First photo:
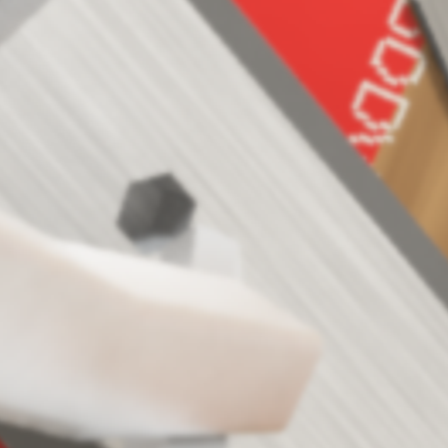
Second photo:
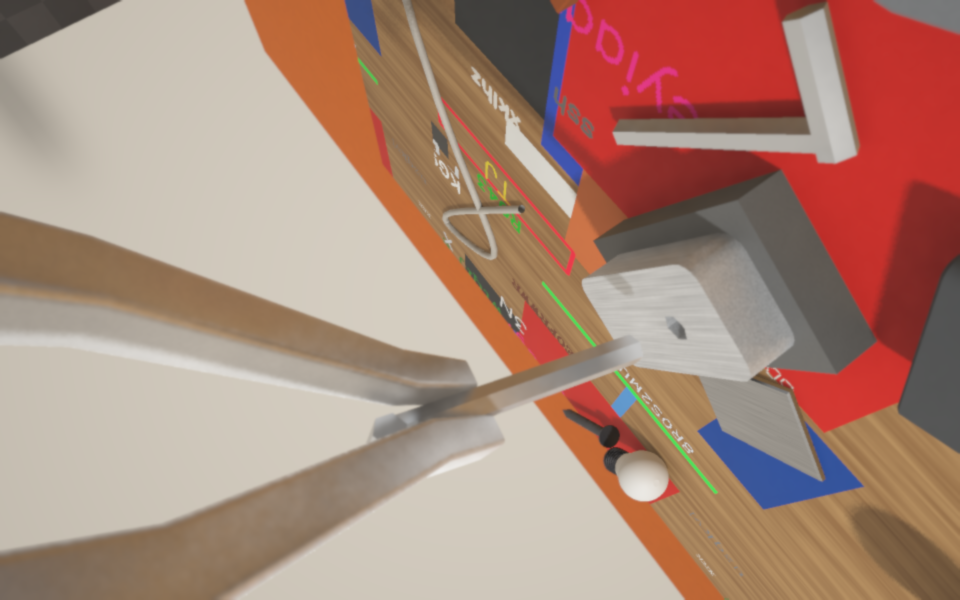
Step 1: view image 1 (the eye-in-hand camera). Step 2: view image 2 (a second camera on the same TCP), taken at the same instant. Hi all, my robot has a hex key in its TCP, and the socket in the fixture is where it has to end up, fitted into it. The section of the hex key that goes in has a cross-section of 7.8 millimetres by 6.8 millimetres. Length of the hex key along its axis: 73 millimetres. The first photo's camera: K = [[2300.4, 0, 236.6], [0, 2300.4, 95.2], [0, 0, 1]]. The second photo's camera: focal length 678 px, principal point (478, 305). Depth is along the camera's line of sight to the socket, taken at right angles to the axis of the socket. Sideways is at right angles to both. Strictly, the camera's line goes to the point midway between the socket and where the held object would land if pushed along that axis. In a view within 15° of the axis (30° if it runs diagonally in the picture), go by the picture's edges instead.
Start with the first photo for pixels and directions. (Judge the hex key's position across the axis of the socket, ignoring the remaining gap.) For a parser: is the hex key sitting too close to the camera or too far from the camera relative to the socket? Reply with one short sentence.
It is too far from the camera.
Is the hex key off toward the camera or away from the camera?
away from the camera
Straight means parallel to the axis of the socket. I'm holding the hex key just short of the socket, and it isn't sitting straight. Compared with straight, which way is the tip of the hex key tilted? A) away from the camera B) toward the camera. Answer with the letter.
A
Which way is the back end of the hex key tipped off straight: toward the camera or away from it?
The back end is tipped toward the camera.
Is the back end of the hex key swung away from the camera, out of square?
No
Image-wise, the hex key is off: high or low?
Low
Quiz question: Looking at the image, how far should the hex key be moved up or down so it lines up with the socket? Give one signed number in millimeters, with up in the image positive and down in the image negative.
+2.1 mm
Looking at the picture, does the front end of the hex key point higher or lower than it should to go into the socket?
higher
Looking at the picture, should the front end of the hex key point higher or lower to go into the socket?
lower
